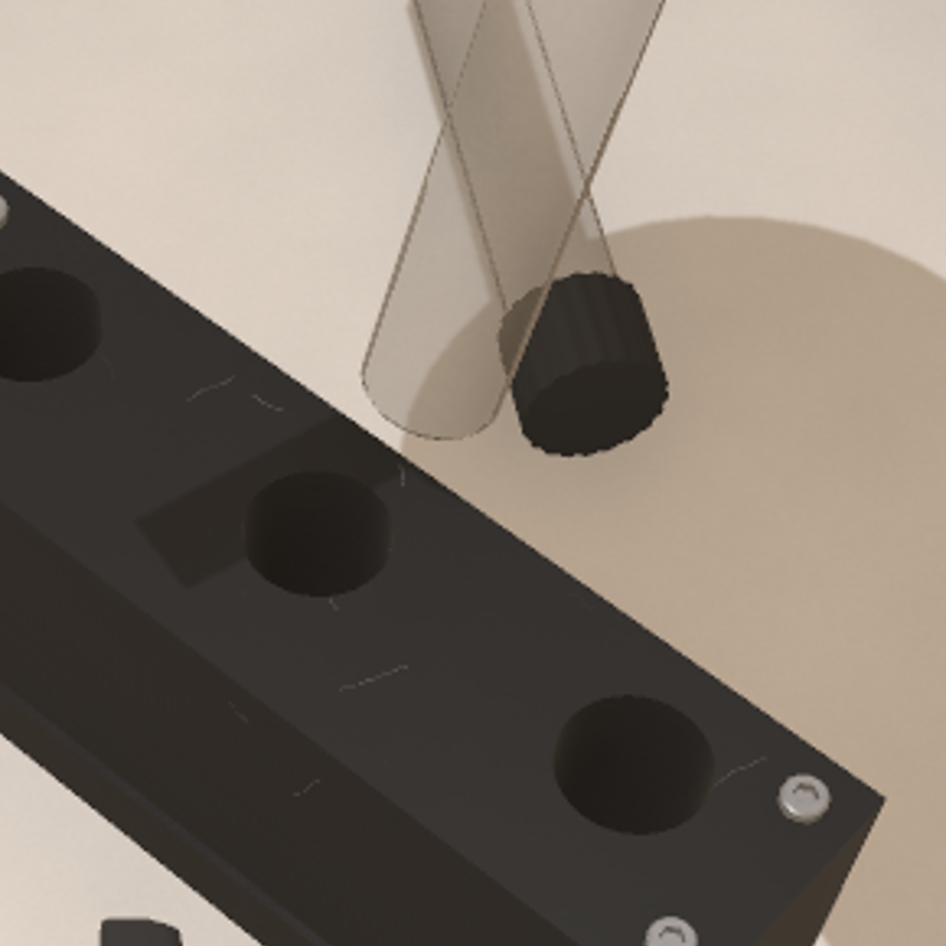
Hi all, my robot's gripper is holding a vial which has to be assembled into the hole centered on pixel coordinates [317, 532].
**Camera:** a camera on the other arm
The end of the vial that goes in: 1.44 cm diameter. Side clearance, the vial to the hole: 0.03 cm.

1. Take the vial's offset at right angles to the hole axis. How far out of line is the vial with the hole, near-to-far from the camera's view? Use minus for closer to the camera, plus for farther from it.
+15.1 mm
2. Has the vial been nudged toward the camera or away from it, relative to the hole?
Away from it
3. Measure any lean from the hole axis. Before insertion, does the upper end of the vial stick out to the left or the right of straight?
right
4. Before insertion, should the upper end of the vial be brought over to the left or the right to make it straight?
left
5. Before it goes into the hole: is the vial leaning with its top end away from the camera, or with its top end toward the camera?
away
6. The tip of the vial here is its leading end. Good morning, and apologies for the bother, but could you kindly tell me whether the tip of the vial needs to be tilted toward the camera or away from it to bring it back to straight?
Away
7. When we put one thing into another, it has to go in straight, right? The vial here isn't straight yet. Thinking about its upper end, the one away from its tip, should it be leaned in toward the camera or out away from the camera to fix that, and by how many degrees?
In toward the camera, 8 degrees.
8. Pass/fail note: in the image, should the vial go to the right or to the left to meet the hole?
To the left
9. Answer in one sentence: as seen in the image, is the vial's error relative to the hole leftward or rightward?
Its error is rightward.
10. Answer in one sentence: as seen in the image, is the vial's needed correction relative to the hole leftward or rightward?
Its needed correction is leftward.
